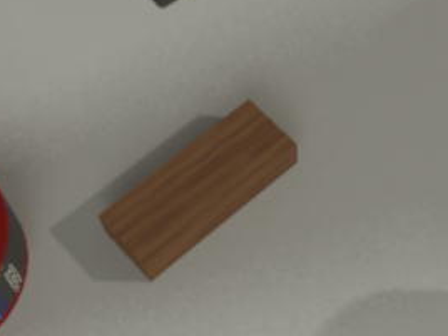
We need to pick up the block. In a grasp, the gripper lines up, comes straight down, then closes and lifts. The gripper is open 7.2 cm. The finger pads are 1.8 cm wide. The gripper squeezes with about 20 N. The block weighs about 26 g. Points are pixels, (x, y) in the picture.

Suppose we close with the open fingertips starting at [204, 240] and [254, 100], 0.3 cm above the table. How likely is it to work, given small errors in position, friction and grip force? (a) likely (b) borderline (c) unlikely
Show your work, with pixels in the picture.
Way in: a finger hits the block at [196, 226].
Answer: c
